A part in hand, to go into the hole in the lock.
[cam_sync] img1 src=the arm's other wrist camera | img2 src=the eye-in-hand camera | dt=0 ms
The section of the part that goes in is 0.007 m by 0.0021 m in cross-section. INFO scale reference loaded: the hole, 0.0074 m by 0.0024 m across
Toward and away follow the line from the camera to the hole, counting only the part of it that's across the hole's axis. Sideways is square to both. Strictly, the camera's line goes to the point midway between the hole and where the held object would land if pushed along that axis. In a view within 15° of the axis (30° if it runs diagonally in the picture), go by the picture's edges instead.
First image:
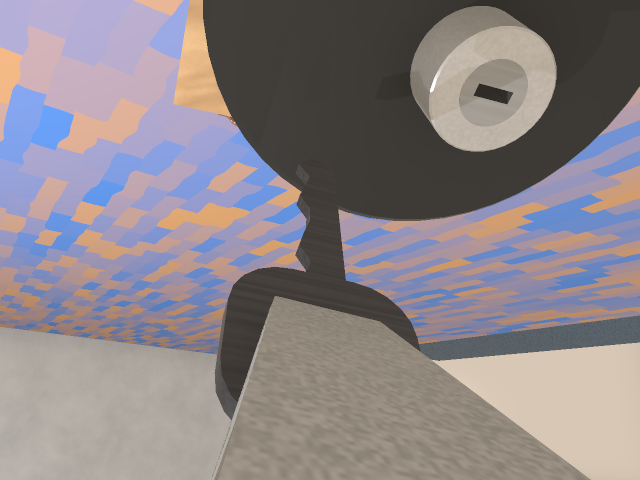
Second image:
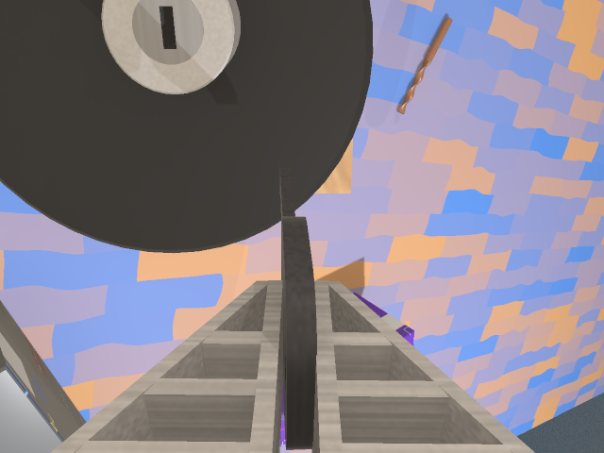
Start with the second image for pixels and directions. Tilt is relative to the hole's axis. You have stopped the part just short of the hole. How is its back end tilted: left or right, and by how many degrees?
Right, 2°
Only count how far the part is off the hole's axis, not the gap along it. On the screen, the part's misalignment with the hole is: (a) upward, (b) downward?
(b) downward
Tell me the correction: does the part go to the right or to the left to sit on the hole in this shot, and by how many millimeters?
To the left, 21.1 millimeters
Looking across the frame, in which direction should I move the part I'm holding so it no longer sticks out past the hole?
To the left.
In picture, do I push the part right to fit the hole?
No
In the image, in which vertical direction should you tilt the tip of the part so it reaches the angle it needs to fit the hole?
Down
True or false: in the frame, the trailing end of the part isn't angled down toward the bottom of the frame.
False
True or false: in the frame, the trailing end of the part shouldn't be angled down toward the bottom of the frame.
True
